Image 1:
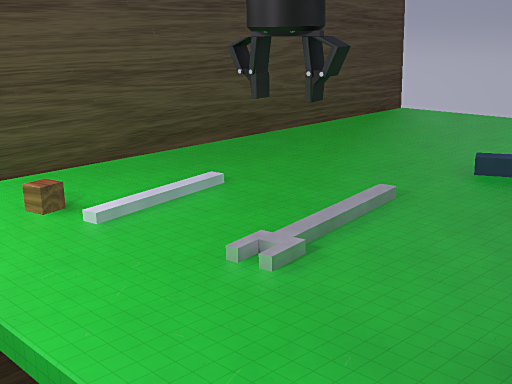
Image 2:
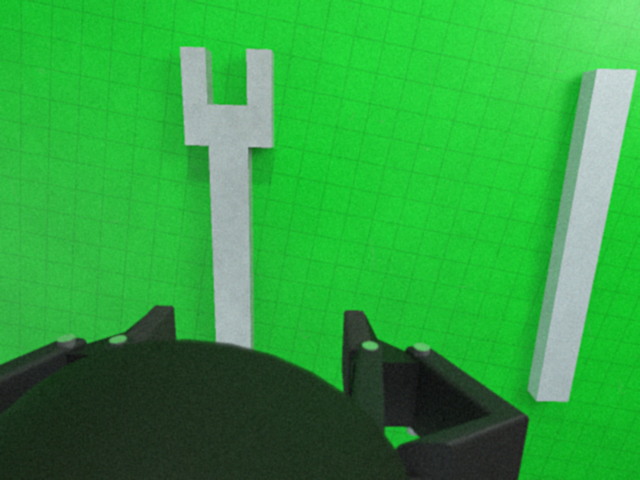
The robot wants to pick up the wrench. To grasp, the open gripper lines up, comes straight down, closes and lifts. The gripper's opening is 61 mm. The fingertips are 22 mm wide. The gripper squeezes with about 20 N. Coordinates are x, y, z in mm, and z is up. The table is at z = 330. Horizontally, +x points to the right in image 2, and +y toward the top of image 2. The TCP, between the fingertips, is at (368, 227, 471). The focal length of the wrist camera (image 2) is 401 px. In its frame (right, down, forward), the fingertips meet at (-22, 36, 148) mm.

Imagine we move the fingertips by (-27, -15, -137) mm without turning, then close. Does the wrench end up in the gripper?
Yes.
